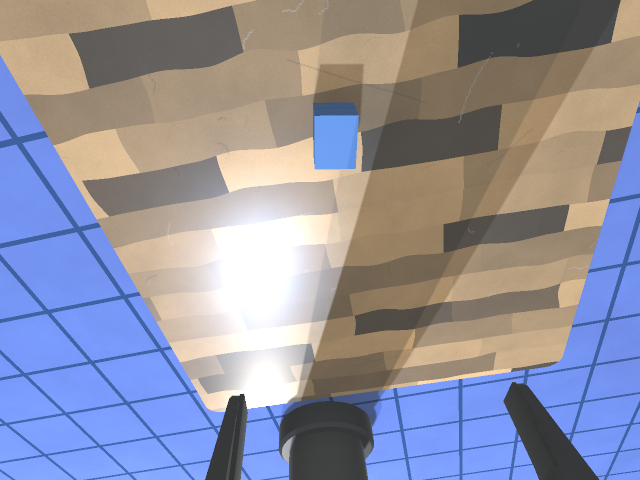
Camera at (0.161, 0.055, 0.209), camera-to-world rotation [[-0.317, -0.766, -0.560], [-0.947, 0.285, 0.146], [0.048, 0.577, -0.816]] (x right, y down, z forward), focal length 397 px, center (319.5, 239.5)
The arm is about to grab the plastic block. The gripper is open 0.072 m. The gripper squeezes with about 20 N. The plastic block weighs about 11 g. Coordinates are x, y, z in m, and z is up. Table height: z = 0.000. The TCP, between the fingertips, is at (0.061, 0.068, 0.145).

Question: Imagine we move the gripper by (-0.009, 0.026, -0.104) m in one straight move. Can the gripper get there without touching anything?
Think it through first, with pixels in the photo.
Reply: Path of the gripper's tip: (378, 397) to (298, 235)
Height above the table: 0.145 m to 0.042 m
Nothing is in the way.
Answer: Yes

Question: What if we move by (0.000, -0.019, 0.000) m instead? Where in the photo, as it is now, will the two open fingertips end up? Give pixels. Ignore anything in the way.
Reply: (314, 386) and (579, 375)

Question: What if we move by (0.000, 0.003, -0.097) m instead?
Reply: (262, 215) and (413, 211)

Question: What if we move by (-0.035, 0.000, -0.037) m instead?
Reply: (293, 365) and (472, 358)

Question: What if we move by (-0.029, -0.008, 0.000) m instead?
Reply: (310, 447) and (538, 436)

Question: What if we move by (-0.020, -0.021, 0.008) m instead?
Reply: (344, 450) and (598, 437)

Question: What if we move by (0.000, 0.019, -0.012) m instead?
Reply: (193, 380) and (428, 370)
